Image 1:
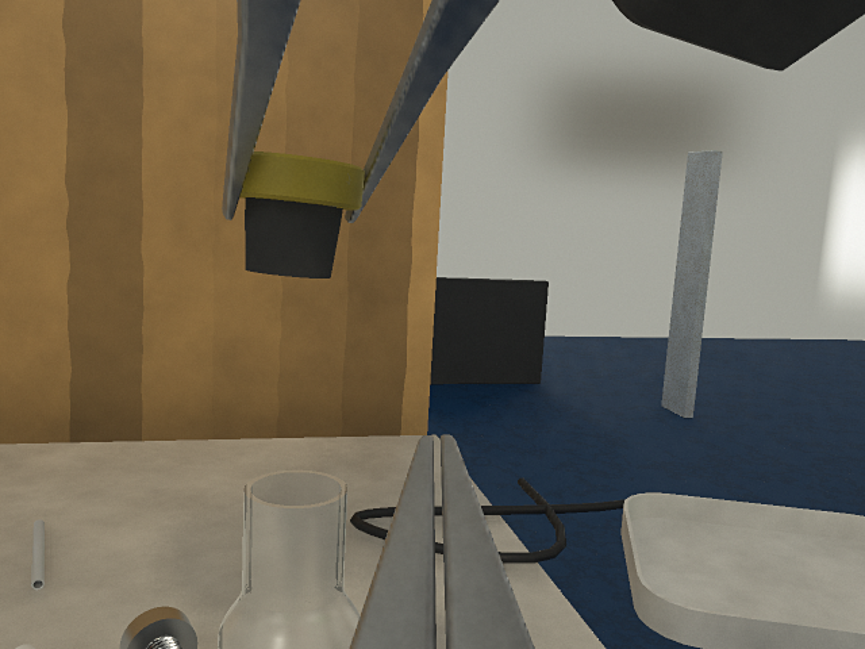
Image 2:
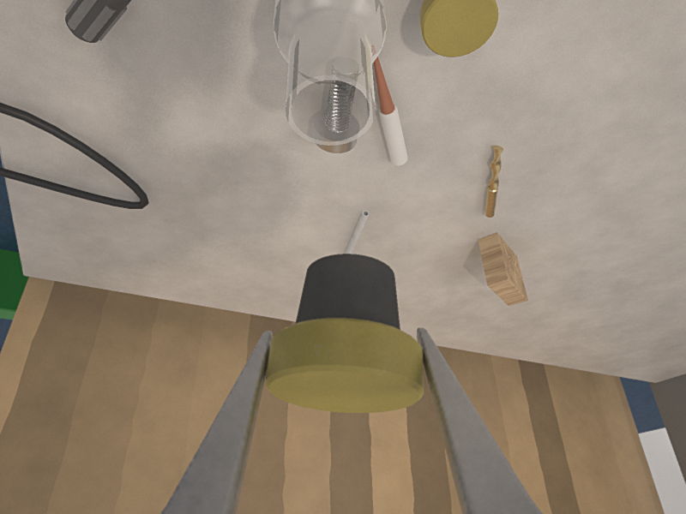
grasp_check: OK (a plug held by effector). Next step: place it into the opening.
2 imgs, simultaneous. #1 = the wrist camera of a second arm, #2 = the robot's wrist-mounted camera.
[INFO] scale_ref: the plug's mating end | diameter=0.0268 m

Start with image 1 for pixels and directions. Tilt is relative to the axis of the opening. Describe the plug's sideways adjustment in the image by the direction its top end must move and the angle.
Left, 3°

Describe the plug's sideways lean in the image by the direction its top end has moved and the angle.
Right, 3°

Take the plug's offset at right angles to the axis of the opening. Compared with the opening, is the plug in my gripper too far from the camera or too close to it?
It's too close to the camera.

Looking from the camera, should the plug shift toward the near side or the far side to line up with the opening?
Far side

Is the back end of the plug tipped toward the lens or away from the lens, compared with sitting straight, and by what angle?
Away from the lens, 3°

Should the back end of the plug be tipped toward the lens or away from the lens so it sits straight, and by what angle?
Toward the lens, 3°

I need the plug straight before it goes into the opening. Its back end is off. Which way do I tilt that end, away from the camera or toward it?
Toward the camera.

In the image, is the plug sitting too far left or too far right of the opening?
Left

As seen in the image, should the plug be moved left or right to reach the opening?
Right

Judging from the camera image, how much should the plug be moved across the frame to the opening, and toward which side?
4.1 mm toward the right
